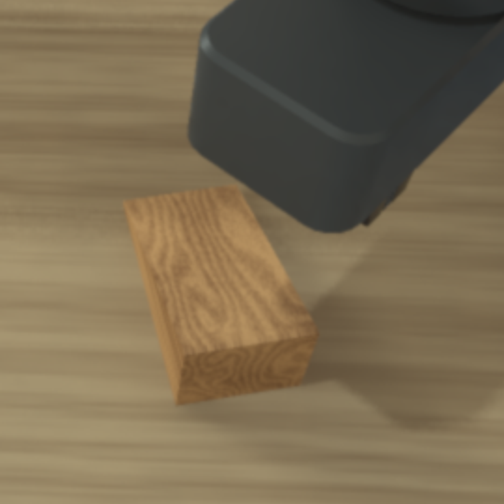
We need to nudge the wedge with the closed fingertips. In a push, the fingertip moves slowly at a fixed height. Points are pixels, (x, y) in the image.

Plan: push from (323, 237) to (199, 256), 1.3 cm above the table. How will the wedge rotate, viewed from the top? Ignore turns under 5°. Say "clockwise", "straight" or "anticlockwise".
anticlockwise
